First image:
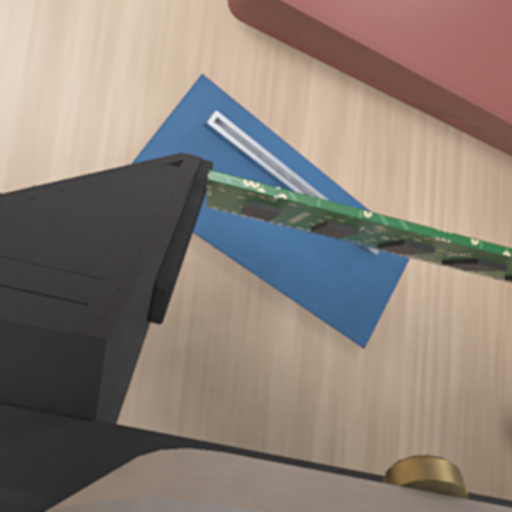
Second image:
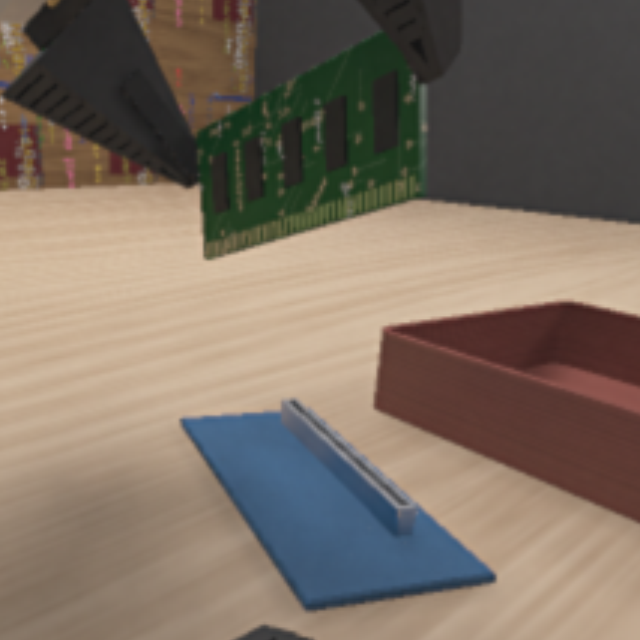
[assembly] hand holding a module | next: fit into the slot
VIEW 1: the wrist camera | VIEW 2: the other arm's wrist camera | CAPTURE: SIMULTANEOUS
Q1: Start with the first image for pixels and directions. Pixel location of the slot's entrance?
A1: (302, 187)

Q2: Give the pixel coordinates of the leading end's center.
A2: (369, 244)

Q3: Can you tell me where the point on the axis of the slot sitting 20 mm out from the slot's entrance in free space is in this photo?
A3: (332, 188)

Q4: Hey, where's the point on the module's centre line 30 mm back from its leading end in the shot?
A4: (434, 234)

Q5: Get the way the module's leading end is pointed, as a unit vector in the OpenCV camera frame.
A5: [-0.18, 0.27, 0.95]

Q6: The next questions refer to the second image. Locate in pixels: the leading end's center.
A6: (297, 234)

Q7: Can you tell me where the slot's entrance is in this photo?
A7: (339, 444)

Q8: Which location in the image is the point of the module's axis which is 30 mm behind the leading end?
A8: (291, 87)

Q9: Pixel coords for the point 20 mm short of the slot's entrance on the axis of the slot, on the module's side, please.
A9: (346, 370)

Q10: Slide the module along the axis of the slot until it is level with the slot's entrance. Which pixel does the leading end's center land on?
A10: (284, 448)

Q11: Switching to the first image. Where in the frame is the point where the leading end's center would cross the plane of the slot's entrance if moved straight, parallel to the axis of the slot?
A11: (276, 224)

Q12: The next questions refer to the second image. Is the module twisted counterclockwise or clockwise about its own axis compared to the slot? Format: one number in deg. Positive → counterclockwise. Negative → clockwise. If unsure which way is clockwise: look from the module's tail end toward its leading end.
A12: 19

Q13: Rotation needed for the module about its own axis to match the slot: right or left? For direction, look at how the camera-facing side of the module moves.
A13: left

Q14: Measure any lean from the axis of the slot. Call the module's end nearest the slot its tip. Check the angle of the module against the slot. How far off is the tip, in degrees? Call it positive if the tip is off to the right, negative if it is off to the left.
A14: +7°

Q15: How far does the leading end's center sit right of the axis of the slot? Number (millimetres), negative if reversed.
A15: -14.3

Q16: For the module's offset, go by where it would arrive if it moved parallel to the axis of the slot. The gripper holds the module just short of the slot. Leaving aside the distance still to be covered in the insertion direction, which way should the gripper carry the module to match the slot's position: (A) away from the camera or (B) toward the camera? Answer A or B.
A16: A

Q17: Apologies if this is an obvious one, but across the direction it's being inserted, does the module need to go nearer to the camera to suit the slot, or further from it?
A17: further

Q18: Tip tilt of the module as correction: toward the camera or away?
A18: As correction, the tip should be tilted 17° away from the camera.

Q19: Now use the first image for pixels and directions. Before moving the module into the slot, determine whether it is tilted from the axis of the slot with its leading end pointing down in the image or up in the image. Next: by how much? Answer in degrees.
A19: down, 9°

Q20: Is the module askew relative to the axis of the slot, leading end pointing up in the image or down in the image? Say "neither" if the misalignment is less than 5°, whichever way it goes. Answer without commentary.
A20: down

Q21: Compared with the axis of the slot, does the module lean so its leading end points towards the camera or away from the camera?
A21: away

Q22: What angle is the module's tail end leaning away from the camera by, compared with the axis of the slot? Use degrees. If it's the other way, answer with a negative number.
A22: -16
